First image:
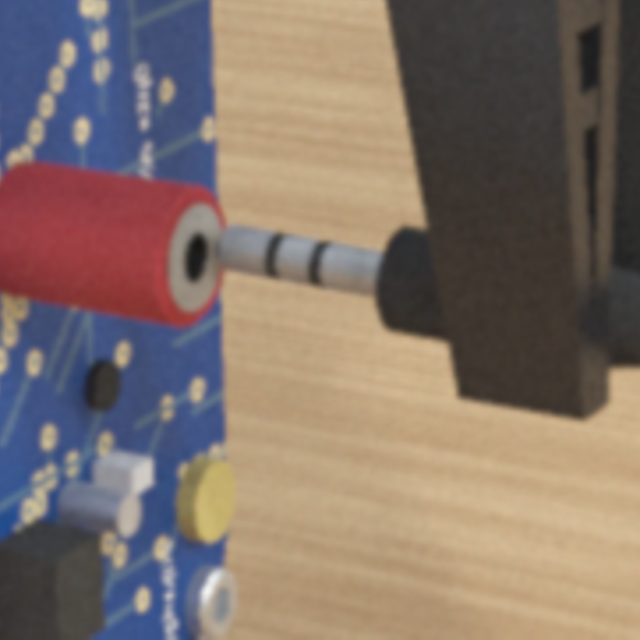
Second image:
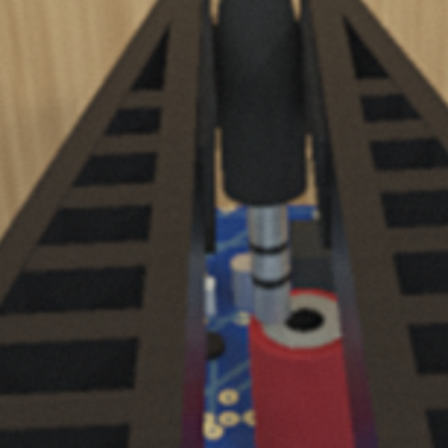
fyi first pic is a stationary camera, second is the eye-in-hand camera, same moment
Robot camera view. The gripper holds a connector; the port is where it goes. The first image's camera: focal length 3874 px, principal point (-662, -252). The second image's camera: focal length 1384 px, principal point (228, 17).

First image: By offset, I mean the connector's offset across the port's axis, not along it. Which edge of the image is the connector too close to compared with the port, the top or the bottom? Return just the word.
top

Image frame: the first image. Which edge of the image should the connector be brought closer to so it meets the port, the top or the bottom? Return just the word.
bottom

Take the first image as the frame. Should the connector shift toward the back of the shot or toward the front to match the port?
Toward the front

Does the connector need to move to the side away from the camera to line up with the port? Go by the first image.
No
